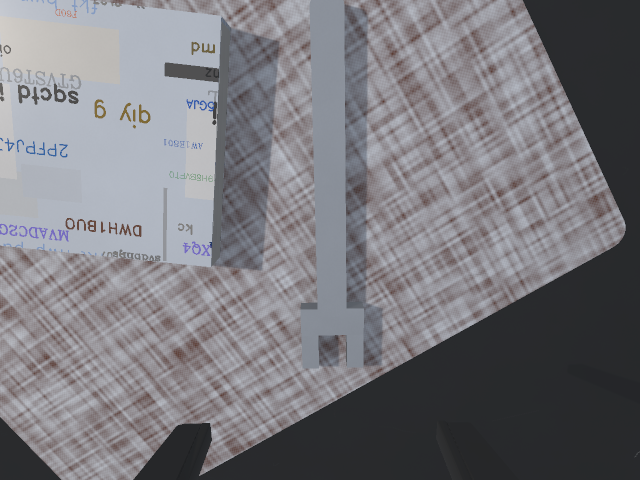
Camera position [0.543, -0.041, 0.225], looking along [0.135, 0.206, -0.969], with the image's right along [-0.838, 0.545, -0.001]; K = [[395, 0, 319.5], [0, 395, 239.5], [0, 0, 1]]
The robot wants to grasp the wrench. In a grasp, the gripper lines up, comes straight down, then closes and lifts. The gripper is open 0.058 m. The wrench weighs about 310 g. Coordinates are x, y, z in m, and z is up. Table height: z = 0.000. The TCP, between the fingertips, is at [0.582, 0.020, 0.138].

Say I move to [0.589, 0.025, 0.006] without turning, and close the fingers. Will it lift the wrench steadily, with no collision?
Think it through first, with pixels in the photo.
Open fingertips: [267, 280] and [366, 279]
Their height above the table: 0.006 m
Way in: clear.
The fingers overlap it by 0.004 m from their tips.
Width at the pads: 0.016 m
Once gripped, the pads press on it head-on.
Weight: about 310 g
Center of mass: [330, 218], 0.037 m horizontally from the middle of where it's gripped
The pads can hold that.
Answer: Yes.
